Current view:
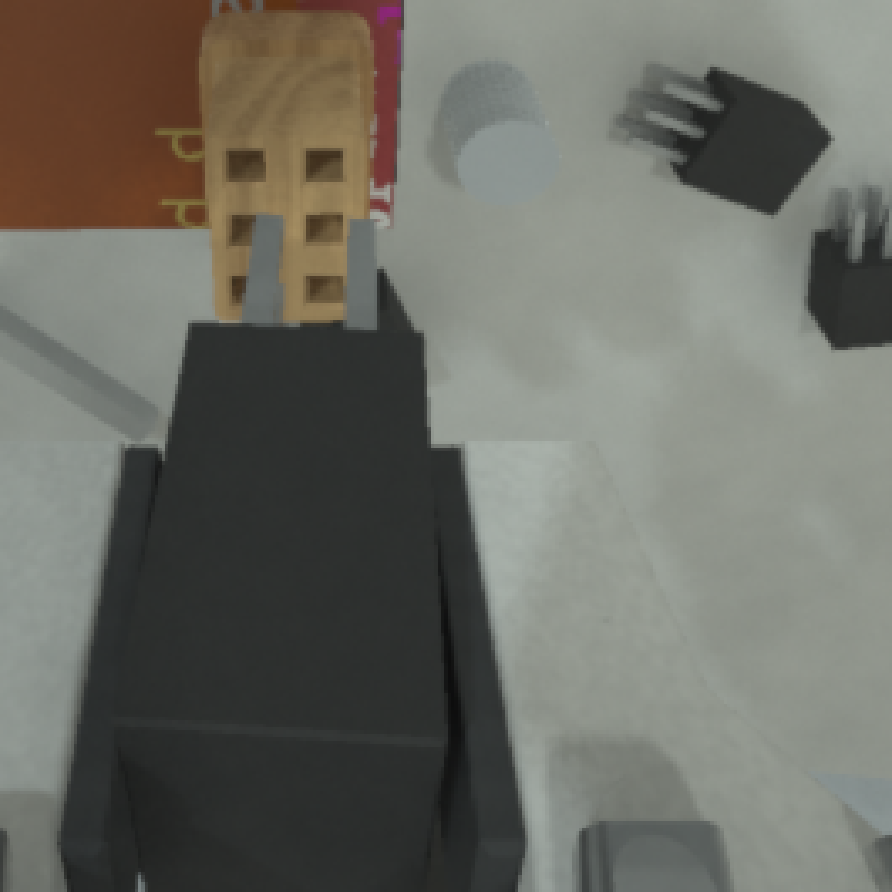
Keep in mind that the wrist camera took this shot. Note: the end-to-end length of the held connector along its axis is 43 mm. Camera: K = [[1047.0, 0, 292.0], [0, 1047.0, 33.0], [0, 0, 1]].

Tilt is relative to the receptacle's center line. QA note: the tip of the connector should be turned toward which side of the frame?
Left
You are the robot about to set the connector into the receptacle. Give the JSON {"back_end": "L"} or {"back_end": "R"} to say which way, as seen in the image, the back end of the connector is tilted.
{"back_end": "L"}
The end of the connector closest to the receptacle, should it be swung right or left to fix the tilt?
It should be swung left.
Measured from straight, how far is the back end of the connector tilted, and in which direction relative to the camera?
4°, away from the camera
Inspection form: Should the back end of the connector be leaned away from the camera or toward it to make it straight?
The back end should be leaned 4° toward the camera.
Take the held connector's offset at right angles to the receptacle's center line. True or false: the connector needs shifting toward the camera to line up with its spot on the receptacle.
False
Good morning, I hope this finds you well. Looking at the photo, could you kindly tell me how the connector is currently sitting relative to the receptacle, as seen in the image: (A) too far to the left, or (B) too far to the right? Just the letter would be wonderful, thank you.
B
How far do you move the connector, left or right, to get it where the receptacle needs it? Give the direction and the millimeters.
2.7 mm left
